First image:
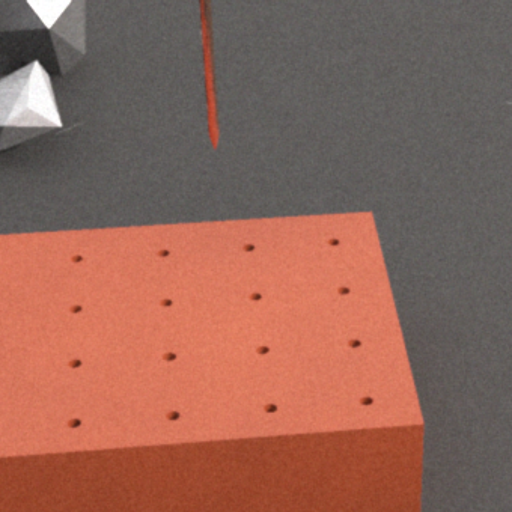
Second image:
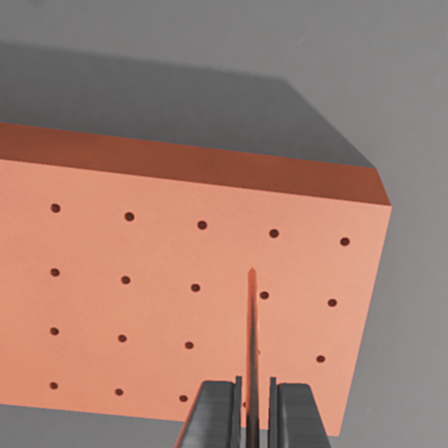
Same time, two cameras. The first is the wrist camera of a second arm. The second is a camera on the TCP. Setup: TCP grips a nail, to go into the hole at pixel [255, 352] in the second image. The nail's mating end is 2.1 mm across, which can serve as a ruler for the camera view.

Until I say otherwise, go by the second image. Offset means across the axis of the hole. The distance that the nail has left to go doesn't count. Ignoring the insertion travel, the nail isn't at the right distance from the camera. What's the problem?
It's too close to the camera.
